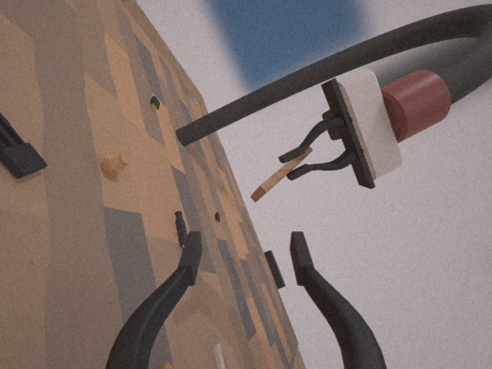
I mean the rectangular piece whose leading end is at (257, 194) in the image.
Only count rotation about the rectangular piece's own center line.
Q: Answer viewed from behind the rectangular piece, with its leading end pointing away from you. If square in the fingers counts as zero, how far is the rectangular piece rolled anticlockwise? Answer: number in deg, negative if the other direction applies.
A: -26

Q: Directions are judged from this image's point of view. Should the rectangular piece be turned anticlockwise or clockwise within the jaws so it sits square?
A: Clockwise

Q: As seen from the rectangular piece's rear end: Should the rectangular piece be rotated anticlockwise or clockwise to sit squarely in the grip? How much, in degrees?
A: 26° anticlockwise

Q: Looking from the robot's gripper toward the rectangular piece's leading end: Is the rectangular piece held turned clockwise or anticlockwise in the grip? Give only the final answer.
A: Clockwise
